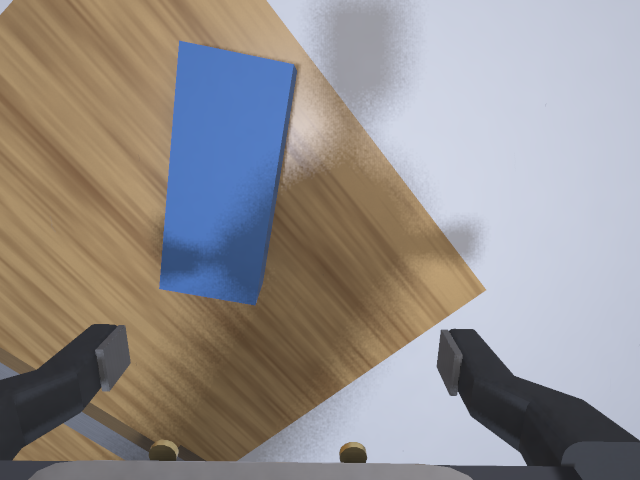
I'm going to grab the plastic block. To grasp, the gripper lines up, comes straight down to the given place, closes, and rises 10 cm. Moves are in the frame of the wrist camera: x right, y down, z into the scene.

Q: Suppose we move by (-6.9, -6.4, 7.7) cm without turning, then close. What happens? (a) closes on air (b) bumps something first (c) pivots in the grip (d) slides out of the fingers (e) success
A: b

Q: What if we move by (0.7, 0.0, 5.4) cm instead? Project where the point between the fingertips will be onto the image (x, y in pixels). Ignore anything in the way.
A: (310, 314)

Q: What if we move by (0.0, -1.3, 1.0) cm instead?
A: (286, 298)

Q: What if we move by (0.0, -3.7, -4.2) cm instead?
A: (266, 221)

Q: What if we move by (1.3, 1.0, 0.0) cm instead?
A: (326, 376)

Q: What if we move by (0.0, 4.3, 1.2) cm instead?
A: (287, 460)

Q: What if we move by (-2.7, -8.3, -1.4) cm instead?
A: (184, 61)

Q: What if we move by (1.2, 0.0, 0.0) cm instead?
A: (321, 346)

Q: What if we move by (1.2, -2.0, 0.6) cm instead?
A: (320, 281)
